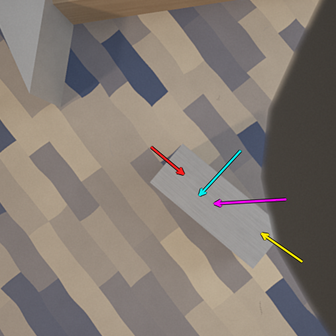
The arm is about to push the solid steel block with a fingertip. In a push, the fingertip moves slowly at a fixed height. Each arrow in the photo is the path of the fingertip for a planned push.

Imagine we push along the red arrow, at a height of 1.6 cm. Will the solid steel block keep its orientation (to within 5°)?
Yes.
